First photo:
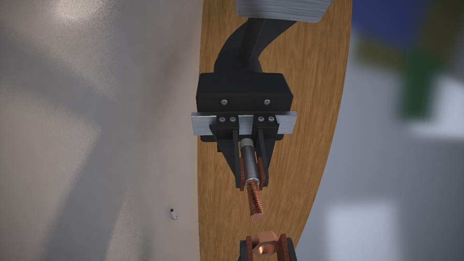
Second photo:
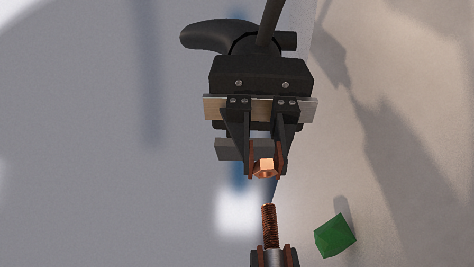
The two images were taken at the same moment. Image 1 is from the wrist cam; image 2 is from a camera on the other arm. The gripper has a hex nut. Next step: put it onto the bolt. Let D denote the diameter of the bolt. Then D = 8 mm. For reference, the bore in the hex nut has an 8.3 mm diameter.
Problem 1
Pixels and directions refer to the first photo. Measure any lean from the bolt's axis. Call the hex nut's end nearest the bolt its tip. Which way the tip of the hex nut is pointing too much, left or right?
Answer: It points too much to the left.

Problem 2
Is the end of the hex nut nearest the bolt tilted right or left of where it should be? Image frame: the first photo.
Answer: left

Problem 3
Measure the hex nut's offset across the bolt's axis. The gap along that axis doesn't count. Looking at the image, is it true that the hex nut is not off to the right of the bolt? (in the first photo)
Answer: No

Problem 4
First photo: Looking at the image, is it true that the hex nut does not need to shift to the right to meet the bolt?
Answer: Yes

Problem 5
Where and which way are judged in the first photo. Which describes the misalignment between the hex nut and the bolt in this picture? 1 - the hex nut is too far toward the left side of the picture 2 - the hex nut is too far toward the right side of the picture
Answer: 2

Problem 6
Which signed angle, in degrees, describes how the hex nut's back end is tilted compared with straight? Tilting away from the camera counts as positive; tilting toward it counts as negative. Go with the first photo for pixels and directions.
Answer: -14°

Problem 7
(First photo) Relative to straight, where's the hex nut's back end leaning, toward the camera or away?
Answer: It's leaning toward the camera.

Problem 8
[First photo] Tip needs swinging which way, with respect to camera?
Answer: Toward the camera.

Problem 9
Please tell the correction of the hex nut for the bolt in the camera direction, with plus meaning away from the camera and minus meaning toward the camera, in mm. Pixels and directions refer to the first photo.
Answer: +6.2 mm

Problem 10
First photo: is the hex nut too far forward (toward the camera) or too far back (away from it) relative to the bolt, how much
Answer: too far forward, 6.2 mm

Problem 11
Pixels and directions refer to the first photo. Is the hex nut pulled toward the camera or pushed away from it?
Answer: pulled
